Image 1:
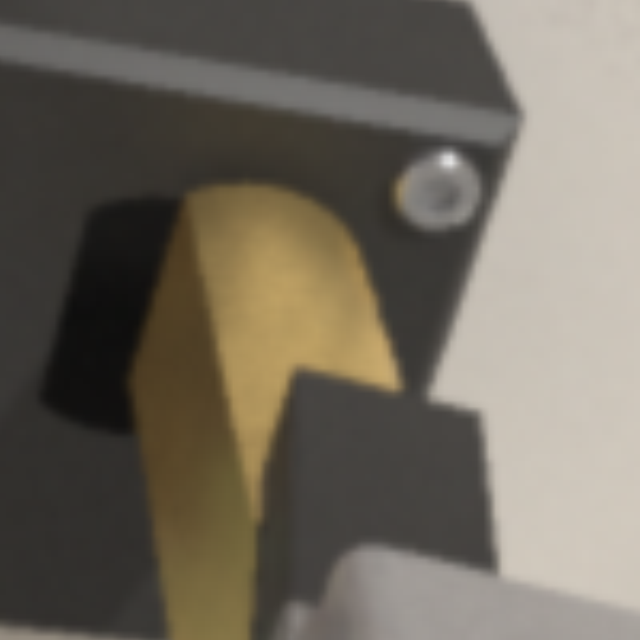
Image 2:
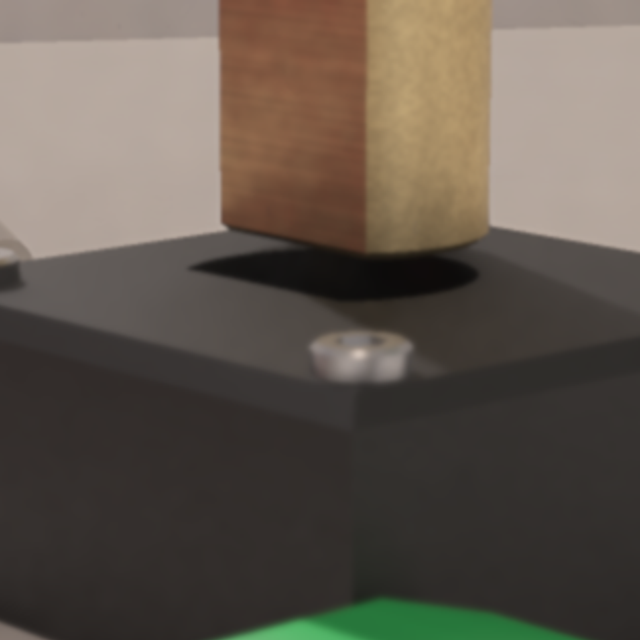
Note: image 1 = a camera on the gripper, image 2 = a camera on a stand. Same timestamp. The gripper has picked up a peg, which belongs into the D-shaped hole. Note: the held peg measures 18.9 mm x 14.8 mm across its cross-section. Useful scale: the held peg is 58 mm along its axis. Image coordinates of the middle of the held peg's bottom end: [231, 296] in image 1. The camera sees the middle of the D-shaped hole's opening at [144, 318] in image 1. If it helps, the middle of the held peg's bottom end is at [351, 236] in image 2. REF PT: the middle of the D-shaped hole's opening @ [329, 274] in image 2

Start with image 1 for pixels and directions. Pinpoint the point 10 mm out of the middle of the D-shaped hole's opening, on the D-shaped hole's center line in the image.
[158, 399]
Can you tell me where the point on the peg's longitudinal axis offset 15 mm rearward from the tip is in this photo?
[259, 420]
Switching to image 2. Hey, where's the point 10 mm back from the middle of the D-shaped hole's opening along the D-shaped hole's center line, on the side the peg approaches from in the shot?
[329, 125]
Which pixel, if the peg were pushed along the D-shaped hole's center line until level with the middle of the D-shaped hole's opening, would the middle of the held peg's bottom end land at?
[351, 257]
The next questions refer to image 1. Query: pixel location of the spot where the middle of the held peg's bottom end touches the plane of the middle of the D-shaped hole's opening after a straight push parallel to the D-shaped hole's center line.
[228, 285]
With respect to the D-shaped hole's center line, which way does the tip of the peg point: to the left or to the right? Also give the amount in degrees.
0°
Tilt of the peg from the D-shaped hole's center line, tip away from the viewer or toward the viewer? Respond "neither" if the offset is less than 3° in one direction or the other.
neither
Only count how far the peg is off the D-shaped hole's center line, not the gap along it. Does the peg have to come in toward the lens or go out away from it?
out
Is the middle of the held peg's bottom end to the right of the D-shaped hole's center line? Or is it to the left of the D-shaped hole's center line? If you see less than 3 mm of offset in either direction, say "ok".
right
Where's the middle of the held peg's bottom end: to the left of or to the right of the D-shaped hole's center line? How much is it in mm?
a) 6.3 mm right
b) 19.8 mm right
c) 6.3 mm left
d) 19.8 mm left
a
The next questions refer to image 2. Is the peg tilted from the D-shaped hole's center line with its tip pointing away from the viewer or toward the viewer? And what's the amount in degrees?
0°
